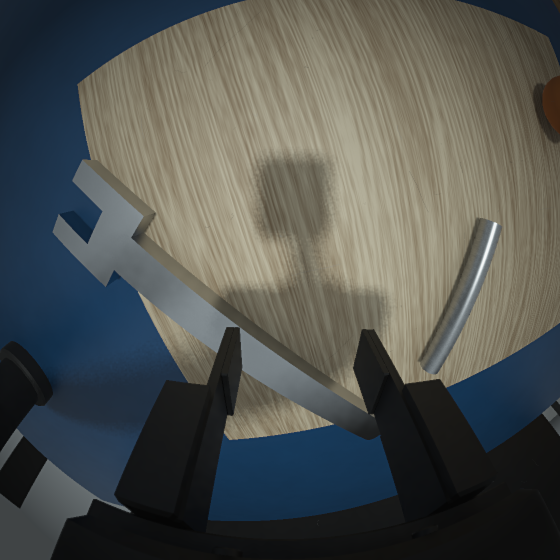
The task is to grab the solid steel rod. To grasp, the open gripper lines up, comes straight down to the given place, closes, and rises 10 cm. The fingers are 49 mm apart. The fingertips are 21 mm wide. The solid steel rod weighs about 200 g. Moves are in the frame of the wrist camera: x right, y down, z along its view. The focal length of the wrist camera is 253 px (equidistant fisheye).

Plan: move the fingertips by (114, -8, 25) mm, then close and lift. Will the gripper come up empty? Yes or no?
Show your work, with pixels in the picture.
Open fingertips: (446, 313) and (496, 311)
Their height above the table: 24 mm
Way in: clear.
Between the pads: nothing. They close 7 mm short of it.
Answer: Yes
